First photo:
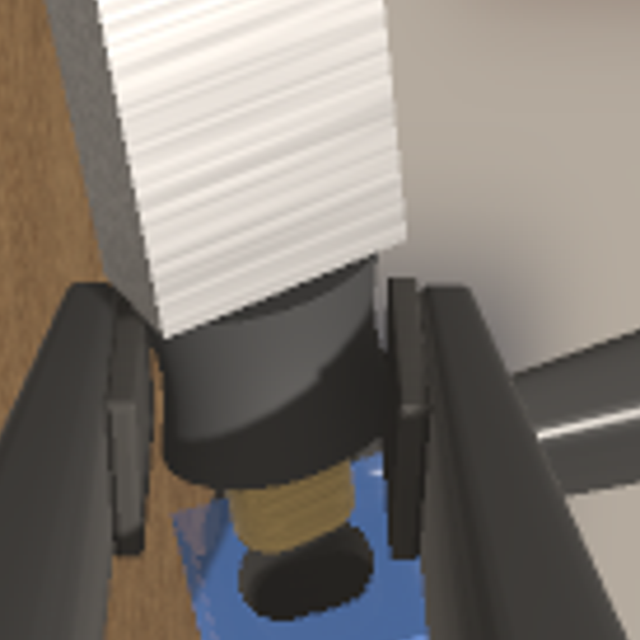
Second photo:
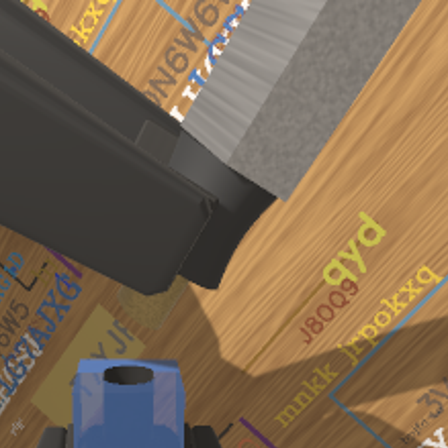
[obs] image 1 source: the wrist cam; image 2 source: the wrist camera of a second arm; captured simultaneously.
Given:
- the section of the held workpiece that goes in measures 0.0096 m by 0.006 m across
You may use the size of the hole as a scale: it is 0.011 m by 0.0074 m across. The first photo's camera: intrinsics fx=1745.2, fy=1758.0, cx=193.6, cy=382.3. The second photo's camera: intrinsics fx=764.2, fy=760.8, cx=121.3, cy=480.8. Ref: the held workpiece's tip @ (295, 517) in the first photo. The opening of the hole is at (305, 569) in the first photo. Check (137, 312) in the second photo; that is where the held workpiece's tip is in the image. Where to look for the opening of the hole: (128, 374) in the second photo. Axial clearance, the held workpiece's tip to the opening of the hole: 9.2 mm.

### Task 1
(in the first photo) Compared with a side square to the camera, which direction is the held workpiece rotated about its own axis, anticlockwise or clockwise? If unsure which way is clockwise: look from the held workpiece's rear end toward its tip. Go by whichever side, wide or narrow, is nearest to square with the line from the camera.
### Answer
anticlockwise
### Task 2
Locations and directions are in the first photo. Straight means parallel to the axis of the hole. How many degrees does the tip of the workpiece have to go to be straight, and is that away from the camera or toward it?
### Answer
31°, away from the camera
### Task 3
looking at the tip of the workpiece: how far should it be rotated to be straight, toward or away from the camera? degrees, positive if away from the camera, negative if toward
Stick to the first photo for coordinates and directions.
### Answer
+31°
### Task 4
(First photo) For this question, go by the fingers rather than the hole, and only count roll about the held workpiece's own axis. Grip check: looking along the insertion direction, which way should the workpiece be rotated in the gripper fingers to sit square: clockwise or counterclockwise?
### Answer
Clockwise
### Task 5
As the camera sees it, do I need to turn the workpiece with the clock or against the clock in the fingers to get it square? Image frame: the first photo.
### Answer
with
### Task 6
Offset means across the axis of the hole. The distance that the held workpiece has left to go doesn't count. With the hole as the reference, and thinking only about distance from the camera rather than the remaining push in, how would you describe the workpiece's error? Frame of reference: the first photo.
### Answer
Further from the camera than the target
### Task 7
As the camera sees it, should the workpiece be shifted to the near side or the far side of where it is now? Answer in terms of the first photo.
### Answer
the near side
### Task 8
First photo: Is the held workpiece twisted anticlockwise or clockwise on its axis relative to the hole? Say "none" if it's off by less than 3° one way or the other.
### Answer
anticlockwise
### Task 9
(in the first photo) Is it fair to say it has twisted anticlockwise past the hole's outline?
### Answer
Yes
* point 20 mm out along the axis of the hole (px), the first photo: (273, 490)
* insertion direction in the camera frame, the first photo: [0.17, 0.37, 0.91]
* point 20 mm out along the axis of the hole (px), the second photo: (127, 231)
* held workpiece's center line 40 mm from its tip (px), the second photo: (313, 28)
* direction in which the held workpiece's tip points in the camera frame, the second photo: [-0.51, 0.74, 0.44]
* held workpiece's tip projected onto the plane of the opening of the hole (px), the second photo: (137, 375)
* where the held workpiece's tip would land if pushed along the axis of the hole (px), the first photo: (308, 552)
